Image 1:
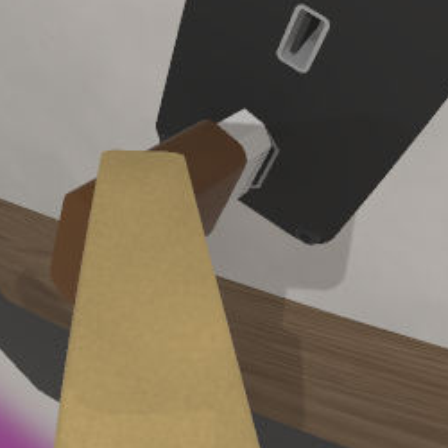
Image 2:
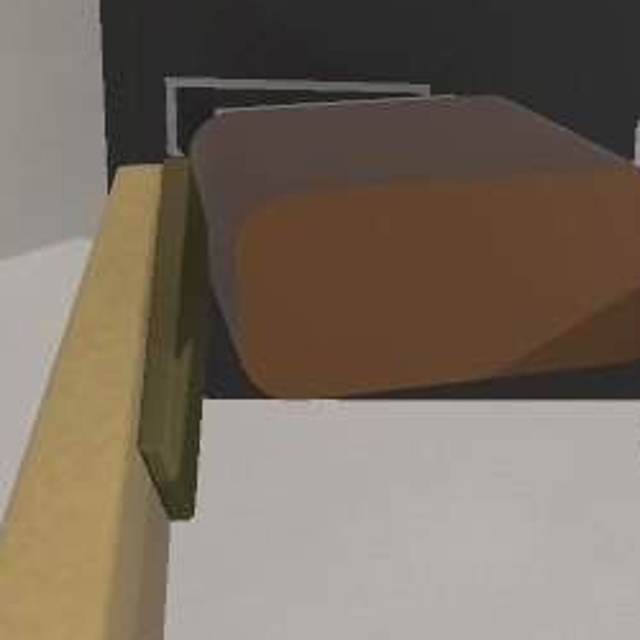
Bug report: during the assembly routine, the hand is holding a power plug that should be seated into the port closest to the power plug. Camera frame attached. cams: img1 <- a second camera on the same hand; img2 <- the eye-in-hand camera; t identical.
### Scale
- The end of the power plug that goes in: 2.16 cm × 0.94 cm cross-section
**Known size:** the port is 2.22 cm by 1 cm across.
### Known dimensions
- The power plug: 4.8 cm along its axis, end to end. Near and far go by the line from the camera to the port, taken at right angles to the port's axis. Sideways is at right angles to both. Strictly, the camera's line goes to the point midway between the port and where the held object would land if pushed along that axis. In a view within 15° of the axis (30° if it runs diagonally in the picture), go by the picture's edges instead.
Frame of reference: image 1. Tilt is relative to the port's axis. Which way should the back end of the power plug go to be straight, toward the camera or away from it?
Away from the camera, by 11°.

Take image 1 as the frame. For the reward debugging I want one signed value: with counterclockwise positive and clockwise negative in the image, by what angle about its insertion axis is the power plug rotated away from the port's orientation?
2°

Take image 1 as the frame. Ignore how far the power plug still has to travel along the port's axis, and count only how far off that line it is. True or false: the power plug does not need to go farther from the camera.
False

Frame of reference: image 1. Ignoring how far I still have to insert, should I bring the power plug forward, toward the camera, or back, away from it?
I should bring it back.

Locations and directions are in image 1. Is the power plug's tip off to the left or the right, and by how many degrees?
The right, 13°

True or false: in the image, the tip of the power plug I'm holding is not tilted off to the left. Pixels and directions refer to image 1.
True

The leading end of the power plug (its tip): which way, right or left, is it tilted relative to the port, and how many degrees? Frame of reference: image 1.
Right, 13°
